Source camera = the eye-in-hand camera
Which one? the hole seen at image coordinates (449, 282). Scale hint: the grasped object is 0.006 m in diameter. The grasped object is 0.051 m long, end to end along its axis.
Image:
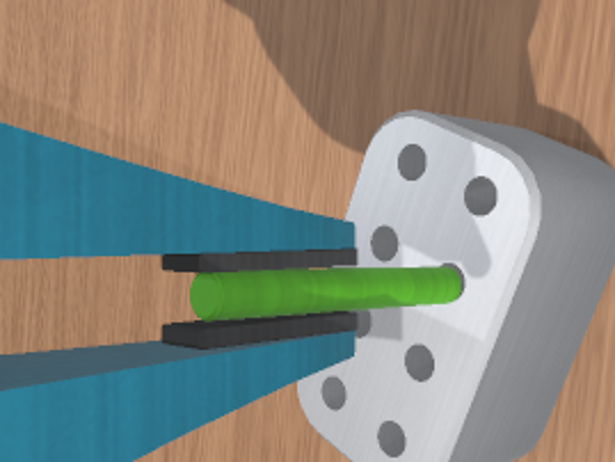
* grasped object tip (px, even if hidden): (447, 285)
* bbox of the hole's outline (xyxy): [433, 262, 465, 301]
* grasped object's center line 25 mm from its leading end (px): (348, 289)
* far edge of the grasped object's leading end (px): (434, 286)
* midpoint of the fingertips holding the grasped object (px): (338, 287)
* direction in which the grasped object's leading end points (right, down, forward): [0.64, 0.03, 0.77]
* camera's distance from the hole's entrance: 15.3 cm
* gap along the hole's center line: 1.2 cm
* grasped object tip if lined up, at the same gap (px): (405, 285)
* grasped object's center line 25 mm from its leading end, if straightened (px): (341, 293)
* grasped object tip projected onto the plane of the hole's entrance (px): (489, 281)
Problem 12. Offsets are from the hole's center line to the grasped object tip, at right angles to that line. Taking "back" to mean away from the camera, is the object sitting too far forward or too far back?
too far forward
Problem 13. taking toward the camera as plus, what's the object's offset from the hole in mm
+9 mm
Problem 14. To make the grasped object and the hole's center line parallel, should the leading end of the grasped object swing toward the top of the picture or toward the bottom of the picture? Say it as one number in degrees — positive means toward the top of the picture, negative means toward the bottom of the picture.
+1
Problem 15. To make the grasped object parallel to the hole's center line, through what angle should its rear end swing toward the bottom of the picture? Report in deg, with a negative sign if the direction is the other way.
+1
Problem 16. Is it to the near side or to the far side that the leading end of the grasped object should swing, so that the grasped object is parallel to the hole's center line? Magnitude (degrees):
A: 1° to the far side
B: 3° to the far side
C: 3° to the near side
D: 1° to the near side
C
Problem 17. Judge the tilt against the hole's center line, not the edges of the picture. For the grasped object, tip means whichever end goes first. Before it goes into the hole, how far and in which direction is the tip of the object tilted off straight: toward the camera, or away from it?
3° away from the camera
